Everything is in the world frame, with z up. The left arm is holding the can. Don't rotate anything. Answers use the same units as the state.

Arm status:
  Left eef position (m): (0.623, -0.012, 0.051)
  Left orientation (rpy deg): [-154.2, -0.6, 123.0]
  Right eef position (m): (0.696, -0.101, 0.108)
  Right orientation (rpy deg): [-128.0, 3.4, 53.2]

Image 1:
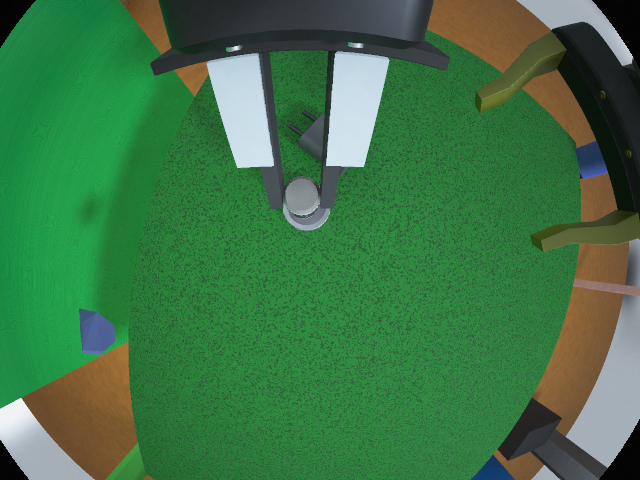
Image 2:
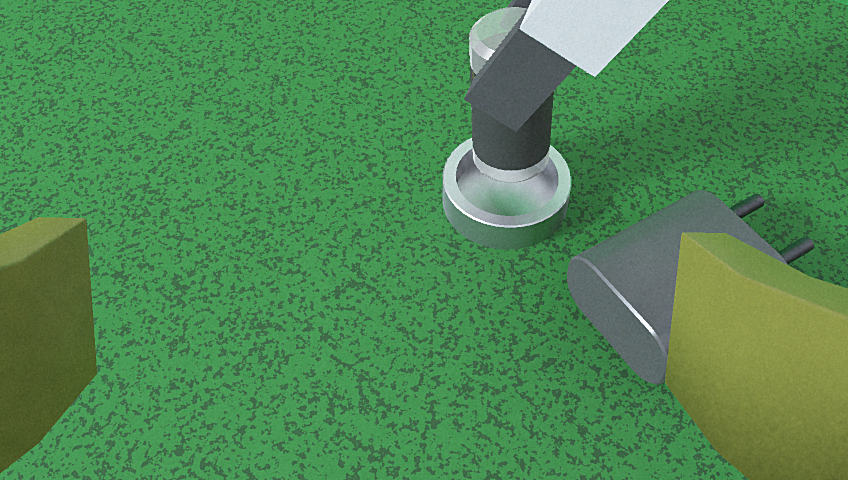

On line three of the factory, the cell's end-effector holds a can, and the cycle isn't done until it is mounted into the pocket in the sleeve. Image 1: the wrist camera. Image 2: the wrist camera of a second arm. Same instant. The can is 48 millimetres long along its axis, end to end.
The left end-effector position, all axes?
(0.623, -0.012, 0.051)
